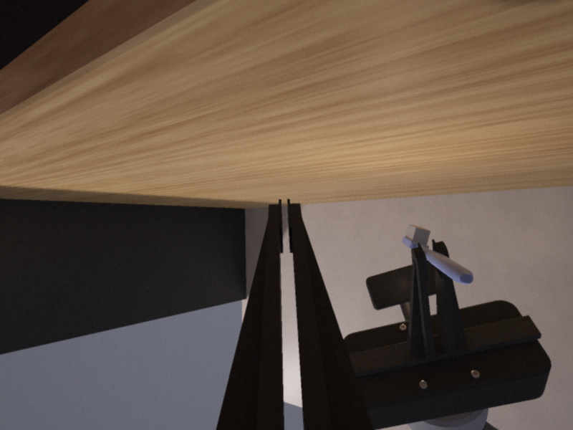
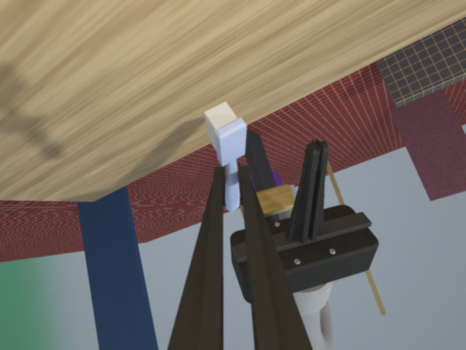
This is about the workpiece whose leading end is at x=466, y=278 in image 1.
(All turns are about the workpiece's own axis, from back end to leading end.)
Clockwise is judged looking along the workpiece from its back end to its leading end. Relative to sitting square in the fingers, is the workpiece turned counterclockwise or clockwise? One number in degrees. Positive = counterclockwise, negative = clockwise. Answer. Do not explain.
28.5

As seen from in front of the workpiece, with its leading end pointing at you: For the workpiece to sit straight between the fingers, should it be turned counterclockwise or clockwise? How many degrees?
28.5° counterclockwise
